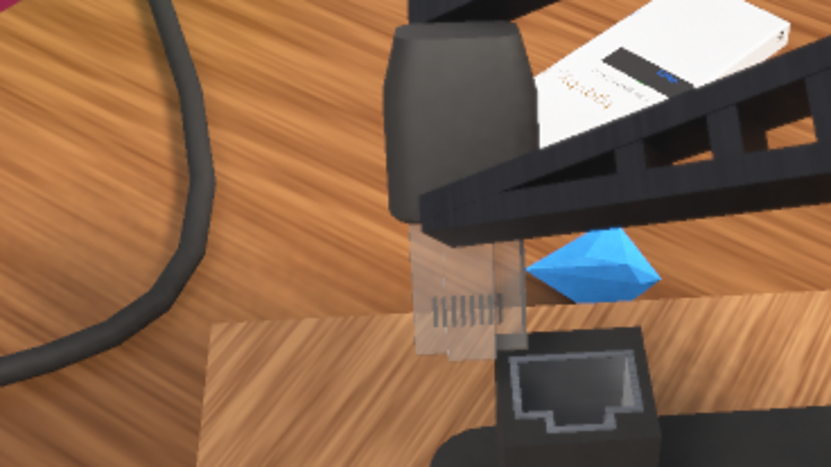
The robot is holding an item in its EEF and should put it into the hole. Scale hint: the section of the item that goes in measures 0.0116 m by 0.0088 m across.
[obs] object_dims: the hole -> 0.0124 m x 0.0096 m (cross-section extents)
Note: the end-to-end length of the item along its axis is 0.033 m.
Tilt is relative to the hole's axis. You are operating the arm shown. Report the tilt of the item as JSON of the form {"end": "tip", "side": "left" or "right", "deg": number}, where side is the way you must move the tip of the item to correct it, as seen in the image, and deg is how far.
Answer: {"end": "tip", "side": "left", "deg": 1.8}

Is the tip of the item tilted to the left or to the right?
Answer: The tip is tilted to the right.

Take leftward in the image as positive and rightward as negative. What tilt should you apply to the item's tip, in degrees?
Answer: 1.8°

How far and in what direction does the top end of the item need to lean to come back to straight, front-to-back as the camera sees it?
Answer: 24.9° toward the camera

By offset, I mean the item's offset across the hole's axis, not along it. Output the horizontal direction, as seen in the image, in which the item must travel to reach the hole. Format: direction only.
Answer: right

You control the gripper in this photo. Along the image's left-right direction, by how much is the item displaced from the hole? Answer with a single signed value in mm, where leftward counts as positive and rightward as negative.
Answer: +11.5 mm

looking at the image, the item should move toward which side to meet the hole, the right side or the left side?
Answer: the right side

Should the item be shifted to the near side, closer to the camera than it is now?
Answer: No

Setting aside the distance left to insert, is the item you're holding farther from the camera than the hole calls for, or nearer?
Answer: Nearer

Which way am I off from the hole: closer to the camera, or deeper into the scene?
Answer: Closer to the camera.
